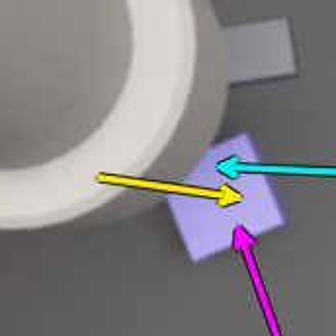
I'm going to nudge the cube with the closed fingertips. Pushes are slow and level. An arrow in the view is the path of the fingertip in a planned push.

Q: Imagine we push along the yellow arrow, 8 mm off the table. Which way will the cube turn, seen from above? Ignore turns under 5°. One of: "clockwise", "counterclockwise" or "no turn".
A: clockwise
